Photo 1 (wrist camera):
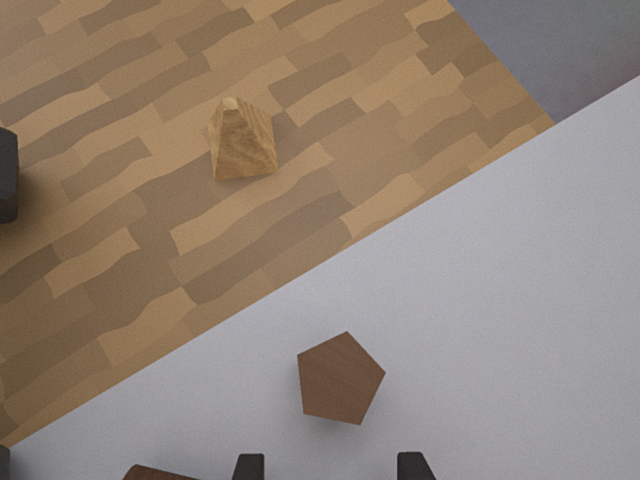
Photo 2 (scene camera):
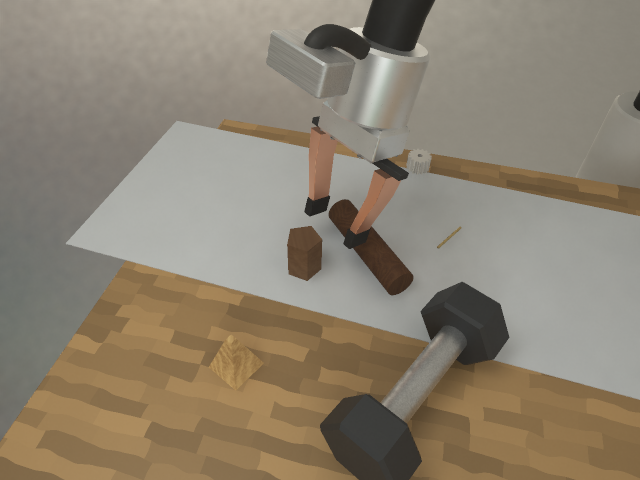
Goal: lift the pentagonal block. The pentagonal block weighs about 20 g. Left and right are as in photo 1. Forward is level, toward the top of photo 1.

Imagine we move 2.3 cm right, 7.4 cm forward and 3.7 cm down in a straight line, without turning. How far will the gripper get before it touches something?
About 4.3 cm
